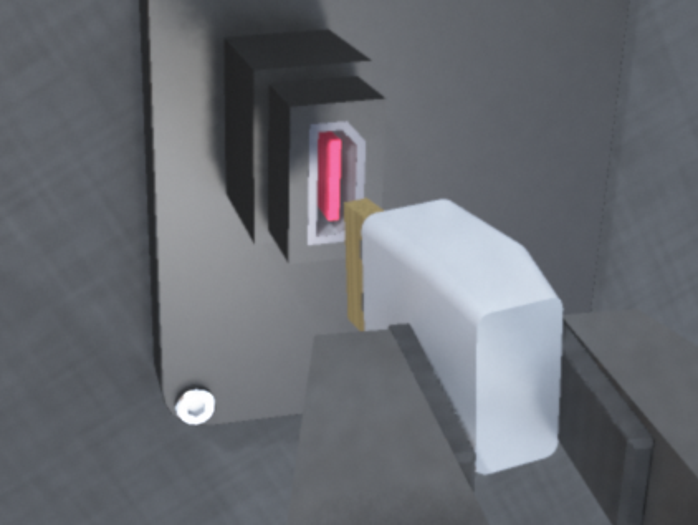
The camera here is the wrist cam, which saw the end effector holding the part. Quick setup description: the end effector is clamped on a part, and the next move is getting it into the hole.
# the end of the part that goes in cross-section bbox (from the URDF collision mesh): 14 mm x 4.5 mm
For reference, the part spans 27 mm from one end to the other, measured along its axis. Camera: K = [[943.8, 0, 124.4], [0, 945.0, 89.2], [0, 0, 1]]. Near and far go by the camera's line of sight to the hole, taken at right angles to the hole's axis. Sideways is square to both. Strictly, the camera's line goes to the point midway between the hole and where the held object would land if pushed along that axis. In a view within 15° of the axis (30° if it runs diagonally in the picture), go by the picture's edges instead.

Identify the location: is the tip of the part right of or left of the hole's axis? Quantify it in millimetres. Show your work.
Tip at (363,256), hole at (336,183)
Gap along the axis ≈ 19.4 mm
Pushed straight in, it lands at (308,186)
Its miss has a component of 23.7 px left
Scale that way ≈ 7.75 px/mm
Offset = 23.7 / 7.75 = 3.1 mm
Final answer: Left, 3.1 mm

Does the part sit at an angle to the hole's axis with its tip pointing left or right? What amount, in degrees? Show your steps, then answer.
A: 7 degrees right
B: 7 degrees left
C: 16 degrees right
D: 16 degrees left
Tip at (363,256)
20 mm back along its center line: (471,348)
If it were straight, that would be at (445,360)
The difference has a component of 28.6 px right
At about 11.15 px/mm, that's 28.6 / 11.15 = 2.6 mm
Its rear end leans asin(2.6 / 20) = 7° that way, so its tip points left
Final answer: B

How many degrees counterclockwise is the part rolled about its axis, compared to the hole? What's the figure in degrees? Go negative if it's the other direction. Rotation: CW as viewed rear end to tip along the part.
+3
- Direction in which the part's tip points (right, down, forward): [-0.25, -0.25, 0.94]
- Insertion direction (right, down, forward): [-0.13, -0.30, 0.94]
